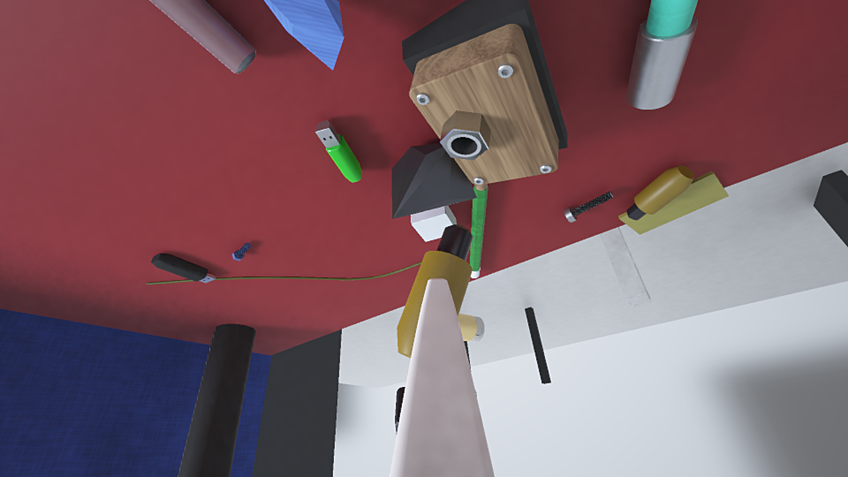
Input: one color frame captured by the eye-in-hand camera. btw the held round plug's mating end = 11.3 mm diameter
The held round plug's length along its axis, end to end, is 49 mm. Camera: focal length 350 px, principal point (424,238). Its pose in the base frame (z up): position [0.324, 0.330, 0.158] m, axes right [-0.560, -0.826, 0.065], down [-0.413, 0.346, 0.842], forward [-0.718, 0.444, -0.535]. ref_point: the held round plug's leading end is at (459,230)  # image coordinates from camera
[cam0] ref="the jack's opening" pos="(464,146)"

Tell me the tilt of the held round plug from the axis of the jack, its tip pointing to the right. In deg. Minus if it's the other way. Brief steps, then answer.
Tip at (459,230)
10 mm back along its center line: (451,253)
If it were straight, that would be at (456,254)
The difference has a component of 4.8 px to the left
At about 2.74 px/mm, that's 4.8 / 2.74 = 1.8 mm
Its back end leans asin(1.8 / 10) = 10° that way, so its tip points to the right
Final answer: +10
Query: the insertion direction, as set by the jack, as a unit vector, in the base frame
[-0.02, -0.27, -0.96]
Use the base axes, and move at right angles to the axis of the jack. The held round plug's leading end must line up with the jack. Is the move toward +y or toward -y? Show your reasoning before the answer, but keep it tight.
Move to the right ≈ -3.3 mm, along [-0.55, -0.80, 0.23]
Move further from the camera ≈ 0.7 mm, along [-0.83, 0.53, -0.13]
y: -3.3 × -0.8 + 0.7 × 0.53 = 3.0 mm
Final answer: +y
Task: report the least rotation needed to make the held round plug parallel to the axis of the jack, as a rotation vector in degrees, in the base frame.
[9, -5, 1]
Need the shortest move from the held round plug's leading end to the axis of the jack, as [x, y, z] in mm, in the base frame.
[1.2, 3.0, -0.8]
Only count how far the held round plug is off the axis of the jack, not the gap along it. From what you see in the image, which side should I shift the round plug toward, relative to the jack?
The left
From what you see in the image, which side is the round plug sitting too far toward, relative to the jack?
The right
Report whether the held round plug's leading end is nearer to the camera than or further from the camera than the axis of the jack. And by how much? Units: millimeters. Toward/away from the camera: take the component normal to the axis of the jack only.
0.7 mm nearer
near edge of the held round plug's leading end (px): (460,225)
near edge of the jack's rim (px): (465,136)
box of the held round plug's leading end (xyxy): [450, 224, 469, 235]
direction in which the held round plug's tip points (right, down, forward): [0.34, -0.86, 0.38]
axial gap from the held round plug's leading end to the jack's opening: 40.4 mm
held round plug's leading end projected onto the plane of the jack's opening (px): (471,146)
